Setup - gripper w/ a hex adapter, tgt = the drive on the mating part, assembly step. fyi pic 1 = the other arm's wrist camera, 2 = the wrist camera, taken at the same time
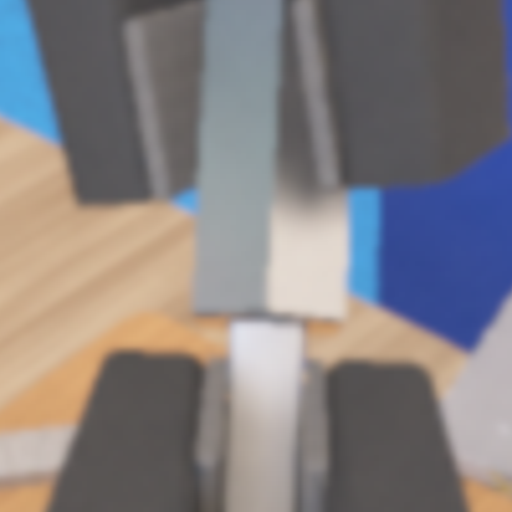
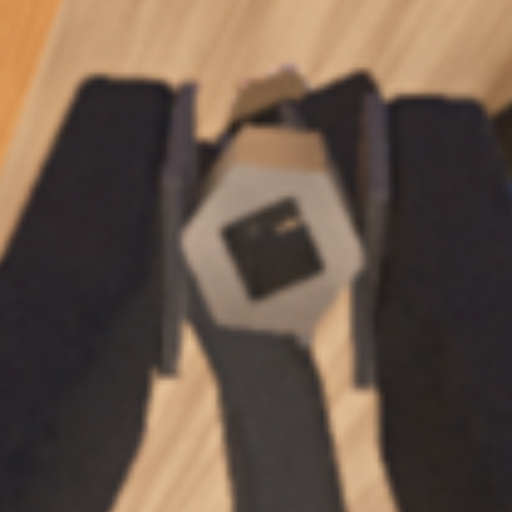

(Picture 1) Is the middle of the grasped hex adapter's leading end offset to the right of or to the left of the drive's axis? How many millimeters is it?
0 mm

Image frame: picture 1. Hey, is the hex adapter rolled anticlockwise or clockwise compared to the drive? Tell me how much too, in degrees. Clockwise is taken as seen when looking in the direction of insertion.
0 deg

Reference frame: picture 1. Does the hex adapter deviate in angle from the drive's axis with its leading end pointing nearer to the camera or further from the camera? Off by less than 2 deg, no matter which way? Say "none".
none
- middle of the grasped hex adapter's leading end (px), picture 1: x=267, y=325
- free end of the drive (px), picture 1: x=267, y=328
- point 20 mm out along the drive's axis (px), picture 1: x=276, y=103
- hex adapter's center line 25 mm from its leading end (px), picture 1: x=279, y=47
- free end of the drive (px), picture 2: x=275, y=194
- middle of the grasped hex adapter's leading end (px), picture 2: x=275, y=195
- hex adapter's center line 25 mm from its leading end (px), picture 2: x=272, y=241
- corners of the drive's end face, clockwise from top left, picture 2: x=232, y=178, x=291, y=152, x=317, y=211, x=259, y=236
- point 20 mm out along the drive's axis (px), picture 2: x=273, y=231
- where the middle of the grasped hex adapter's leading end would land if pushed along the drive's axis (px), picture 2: x=275, y=194
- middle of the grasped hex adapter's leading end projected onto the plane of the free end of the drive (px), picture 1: x=267, y=328
